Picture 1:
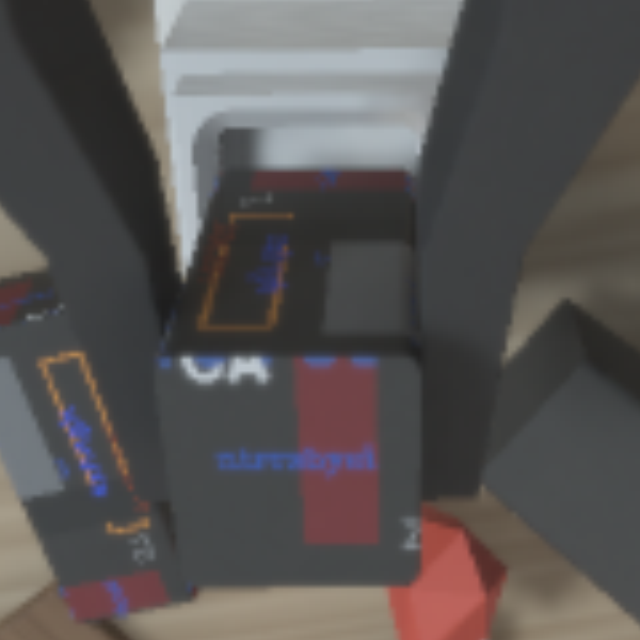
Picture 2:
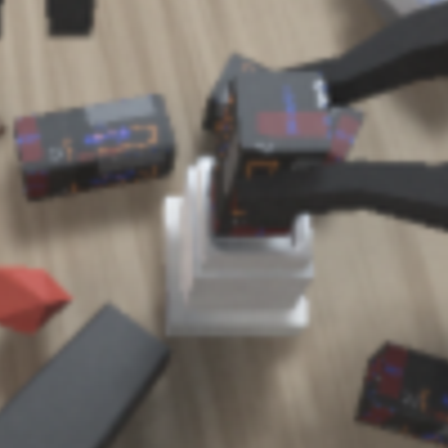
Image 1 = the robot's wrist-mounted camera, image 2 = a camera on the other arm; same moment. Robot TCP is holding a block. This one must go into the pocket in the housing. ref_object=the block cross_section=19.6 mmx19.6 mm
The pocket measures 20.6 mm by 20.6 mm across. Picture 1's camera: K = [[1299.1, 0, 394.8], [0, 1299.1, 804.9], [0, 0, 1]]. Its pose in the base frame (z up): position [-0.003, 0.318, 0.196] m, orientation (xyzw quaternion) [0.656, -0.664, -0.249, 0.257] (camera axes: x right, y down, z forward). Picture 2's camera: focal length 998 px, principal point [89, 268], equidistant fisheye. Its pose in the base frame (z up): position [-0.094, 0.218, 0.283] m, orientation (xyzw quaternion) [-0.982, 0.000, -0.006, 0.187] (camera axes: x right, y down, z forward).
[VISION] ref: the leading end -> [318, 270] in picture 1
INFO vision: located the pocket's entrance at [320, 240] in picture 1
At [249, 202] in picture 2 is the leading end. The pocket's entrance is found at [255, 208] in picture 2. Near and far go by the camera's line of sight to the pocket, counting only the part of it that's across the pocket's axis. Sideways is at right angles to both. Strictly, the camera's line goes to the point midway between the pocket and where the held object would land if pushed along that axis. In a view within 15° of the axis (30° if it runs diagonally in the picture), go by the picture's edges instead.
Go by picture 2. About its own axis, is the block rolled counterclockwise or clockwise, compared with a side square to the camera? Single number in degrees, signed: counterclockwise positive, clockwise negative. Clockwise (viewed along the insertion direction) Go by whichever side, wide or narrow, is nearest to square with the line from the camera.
+21.8

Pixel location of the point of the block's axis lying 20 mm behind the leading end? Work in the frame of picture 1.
[309, 349]

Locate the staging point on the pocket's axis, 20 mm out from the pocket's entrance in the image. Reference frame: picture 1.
[314, 315]

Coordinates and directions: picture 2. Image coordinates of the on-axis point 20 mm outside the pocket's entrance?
[269, 172]

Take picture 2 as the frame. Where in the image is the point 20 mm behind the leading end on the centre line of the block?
[263, 164]

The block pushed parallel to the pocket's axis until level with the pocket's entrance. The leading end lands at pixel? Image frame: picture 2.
[248, 207]

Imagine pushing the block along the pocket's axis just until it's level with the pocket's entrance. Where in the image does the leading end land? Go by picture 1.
[319, 260]

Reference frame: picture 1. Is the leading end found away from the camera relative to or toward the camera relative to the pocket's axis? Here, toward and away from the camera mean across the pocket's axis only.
Away

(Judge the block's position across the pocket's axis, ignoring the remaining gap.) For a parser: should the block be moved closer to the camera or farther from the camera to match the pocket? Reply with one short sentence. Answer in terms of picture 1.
It should be moved closer to the camera.
